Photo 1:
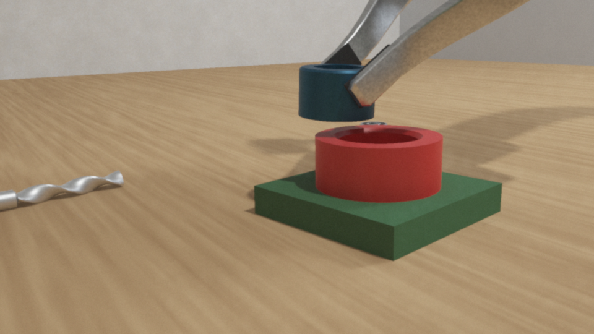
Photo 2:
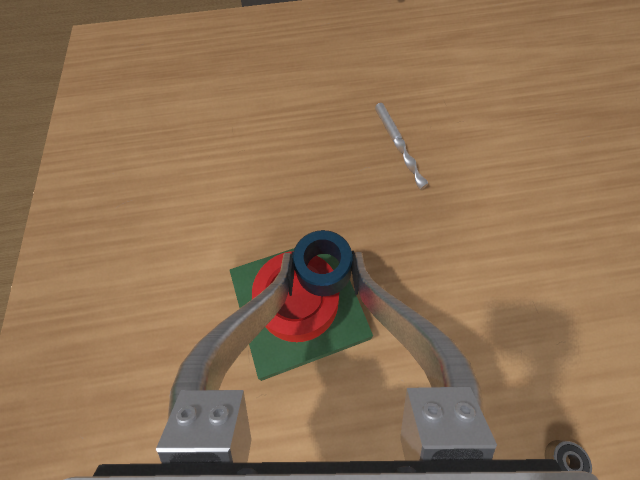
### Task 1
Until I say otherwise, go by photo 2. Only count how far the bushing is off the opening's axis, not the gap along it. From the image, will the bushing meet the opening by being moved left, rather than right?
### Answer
Yes

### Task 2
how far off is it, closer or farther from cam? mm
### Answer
farther, 7.5 mm

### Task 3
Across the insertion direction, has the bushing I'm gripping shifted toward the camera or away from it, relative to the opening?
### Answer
It has shifted away from the camera.

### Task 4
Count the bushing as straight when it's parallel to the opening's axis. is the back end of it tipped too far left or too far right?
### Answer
left

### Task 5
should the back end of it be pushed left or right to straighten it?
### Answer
right

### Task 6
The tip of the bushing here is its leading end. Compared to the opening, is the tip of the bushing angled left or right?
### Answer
Right.
